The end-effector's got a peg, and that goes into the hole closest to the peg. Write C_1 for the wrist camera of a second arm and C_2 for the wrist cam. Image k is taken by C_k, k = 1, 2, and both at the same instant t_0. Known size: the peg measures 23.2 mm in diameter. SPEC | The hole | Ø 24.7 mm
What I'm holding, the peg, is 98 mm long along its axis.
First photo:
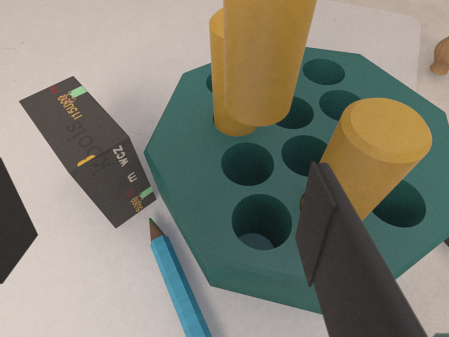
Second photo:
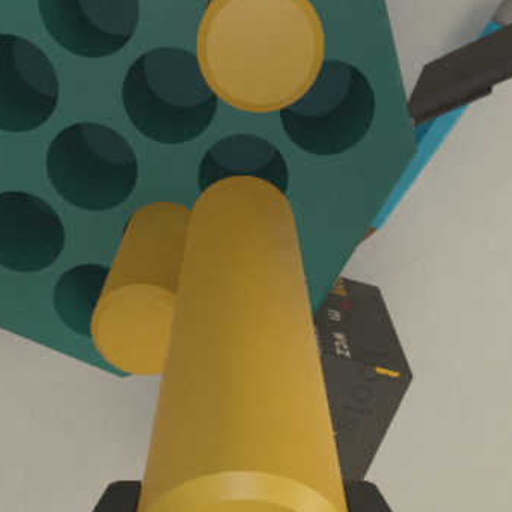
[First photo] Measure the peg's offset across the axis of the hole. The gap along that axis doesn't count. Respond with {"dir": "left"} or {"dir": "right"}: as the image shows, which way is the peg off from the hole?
{"dir": "right"}

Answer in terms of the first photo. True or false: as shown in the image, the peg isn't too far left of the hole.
True

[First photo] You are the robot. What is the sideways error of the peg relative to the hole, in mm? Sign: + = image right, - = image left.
+1.2 mm
